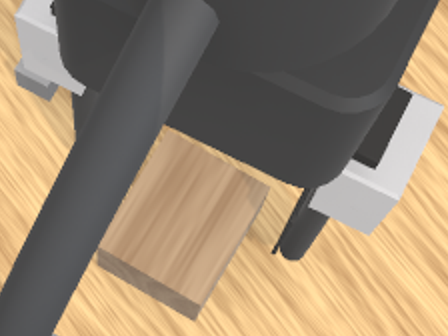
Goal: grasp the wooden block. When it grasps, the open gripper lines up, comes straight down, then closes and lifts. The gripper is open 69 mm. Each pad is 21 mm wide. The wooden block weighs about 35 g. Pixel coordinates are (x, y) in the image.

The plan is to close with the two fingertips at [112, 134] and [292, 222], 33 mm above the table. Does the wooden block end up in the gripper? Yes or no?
No
